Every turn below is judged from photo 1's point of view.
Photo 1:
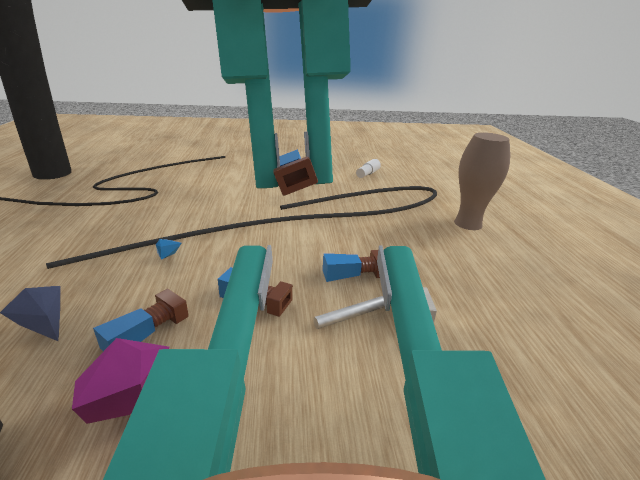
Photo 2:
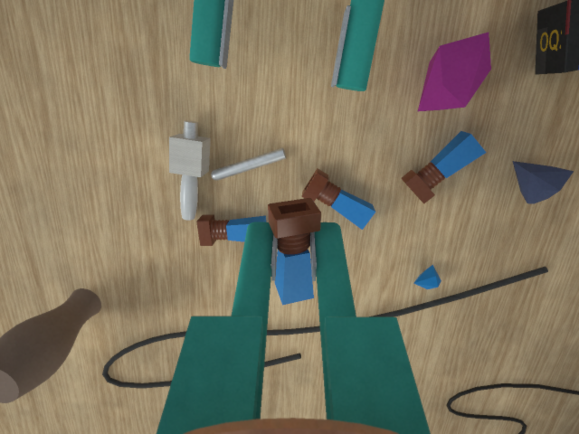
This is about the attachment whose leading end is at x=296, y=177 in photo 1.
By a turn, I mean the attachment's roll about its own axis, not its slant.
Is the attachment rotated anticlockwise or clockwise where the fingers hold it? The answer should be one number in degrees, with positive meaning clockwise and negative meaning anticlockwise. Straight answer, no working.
-16.8

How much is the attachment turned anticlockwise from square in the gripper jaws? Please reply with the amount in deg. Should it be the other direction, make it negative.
16.8

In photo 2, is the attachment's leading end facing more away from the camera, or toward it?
toward
